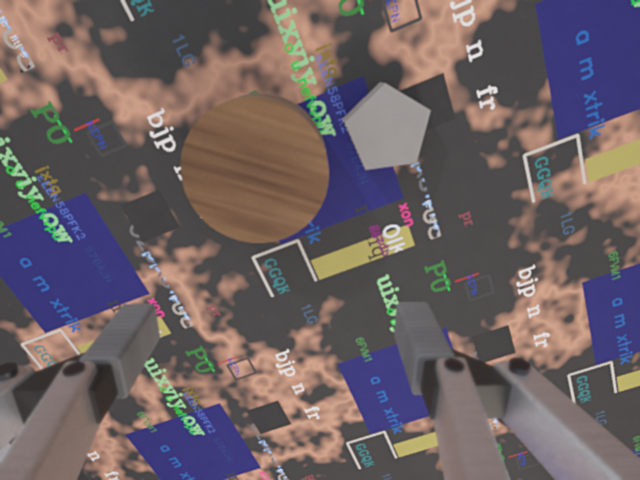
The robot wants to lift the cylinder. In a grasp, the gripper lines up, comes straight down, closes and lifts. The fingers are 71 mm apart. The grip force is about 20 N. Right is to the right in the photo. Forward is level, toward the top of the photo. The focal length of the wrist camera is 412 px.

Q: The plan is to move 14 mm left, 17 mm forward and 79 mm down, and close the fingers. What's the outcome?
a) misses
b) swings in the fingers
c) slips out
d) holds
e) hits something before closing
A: d

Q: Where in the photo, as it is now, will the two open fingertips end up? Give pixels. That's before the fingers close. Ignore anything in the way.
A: [179, 193] and [333, 193]

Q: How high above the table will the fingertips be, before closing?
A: 21 mm
